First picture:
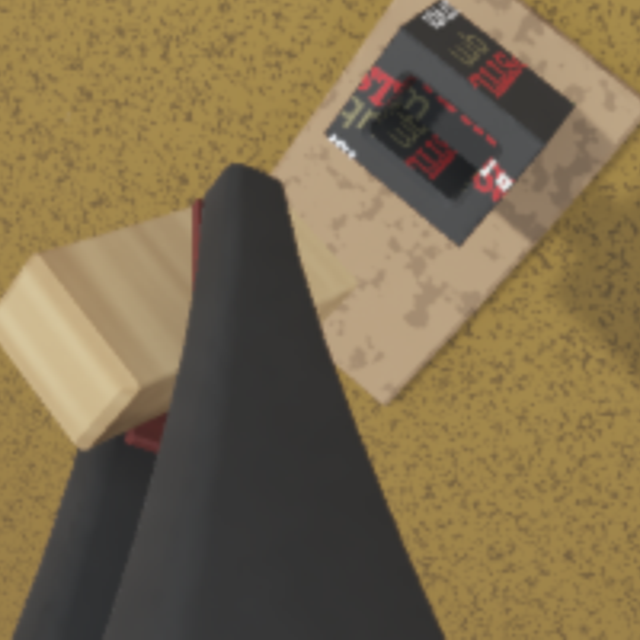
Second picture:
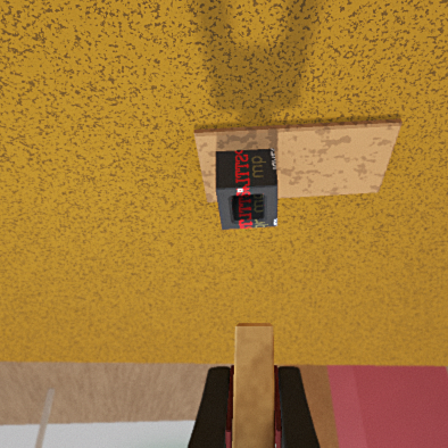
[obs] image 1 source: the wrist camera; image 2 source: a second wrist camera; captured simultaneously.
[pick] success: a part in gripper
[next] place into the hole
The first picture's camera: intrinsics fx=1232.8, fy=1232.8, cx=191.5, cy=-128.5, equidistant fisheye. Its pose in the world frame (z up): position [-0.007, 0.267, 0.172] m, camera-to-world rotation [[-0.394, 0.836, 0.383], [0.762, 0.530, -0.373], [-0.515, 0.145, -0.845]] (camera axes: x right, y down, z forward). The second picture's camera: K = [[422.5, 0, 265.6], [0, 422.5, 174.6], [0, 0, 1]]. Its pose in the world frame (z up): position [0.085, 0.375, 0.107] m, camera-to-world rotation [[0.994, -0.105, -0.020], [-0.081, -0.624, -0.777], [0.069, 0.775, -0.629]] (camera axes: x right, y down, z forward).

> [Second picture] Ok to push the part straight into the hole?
Not yet. Tilt the part's rear end 3° right and 11° towards the camera, pivoting on its tip. Shift the part 1 mm towards the camera. Then slide it straight in.
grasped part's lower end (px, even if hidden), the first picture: [290, 260]
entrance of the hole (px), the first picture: [430, 140]
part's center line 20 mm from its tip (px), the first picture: [176, 307]
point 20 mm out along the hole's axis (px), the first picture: [373, 194]
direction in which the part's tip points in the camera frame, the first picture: [0.61, 0.02, 0.79]
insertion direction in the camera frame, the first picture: [0.51, -0.14, 0.85]
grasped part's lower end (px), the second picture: [254, 326]
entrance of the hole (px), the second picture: [248, 209]
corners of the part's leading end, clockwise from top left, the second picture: [238, 323], [270, 323], [268, 330], [239, 330]
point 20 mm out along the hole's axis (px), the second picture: [250, 259]
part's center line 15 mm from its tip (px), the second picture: [254, 383]
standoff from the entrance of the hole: 42 mm
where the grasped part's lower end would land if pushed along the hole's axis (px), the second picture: [248, 210]
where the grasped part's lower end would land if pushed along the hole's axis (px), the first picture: [425, 136]
